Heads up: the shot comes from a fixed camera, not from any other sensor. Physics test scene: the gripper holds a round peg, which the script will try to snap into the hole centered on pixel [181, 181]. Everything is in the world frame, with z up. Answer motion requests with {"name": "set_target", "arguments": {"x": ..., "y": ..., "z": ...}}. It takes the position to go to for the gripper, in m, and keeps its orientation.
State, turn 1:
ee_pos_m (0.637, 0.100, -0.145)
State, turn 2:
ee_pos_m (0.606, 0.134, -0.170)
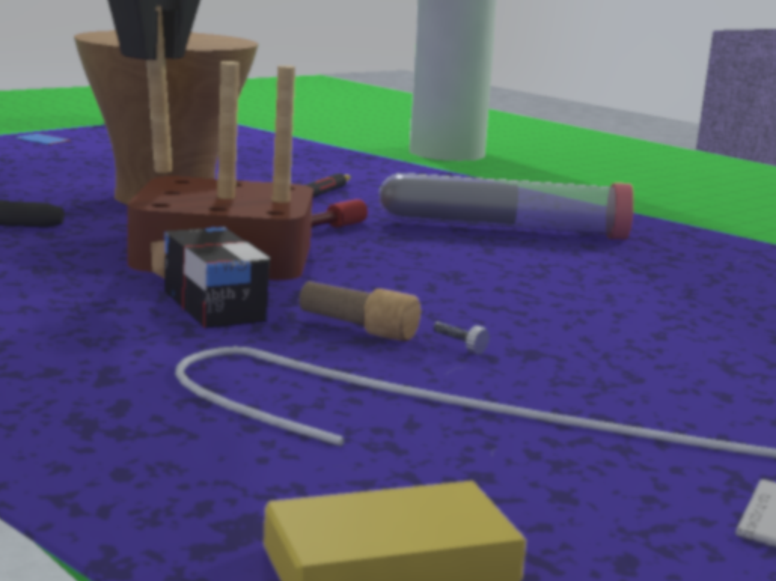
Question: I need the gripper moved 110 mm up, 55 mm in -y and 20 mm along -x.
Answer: {"name": "set_target", "arguments": {"x": 0.586, "y": 0.079, "z": -0.060}}
